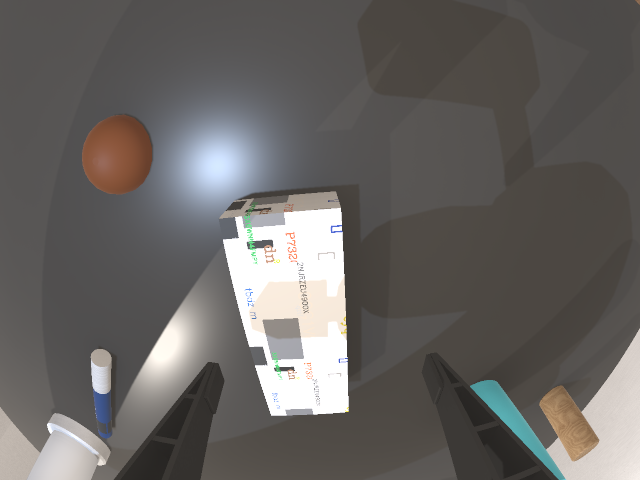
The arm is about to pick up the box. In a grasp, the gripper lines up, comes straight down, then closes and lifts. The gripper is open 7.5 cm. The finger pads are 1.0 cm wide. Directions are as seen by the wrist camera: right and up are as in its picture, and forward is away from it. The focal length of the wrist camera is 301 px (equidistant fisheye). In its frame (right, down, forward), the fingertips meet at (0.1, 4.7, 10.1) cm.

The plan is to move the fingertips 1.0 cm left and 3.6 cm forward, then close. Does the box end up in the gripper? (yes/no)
yes

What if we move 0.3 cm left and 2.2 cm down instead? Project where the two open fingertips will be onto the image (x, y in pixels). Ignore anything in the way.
(221, 418) and (411, 411)

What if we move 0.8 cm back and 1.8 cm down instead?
(220, 422) and (425, 414)

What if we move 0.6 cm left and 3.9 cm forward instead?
(234, 339) and (387, 333)

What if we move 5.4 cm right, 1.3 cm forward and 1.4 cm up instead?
(365, 329) and (522, 310)
